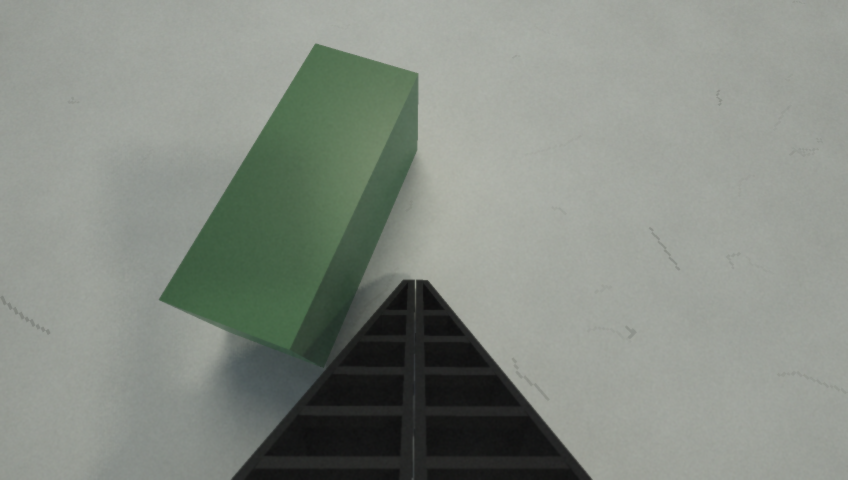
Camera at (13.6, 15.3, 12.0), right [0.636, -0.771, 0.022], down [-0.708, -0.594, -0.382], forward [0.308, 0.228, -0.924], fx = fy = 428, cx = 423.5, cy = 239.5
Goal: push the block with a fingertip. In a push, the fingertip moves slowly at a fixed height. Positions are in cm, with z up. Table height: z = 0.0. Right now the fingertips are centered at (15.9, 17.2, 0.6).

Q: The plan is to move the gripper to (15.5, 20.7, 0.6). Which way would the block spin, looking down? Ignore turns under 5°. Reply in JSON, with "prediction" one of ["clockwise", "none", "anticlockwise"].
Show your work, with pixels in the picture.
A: The push goes from (415, 297) to (312, 231).
In the picture, it goes mostly left.
The center of mass is at (319, 206). Projected to the push's height, it's at (327, 223).
The push's line passes below the center of mass.
Pushing left, below the center of mass, turns it clockwise.
Answer: {"prediction": "clockwise"}
